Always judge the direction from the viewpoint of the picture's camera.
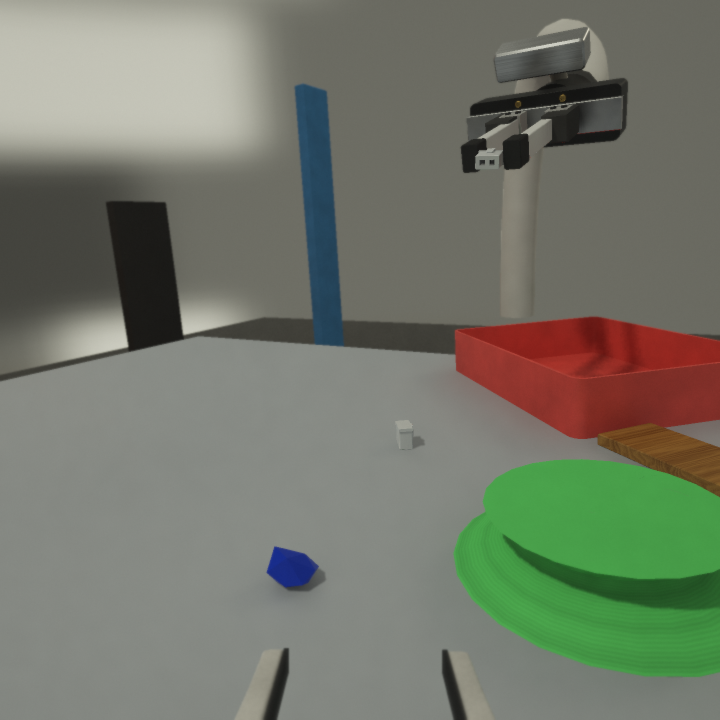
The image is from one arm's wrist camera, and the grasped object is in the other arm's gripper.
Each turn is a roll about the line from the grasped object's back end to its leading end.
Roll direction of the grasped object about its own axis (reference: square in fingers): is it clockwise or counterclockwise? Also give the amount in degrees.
5.2 degrees clockwise
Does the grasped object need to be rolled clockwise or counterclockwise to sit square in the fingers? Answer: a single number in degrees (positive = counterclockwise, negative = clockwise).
5.2
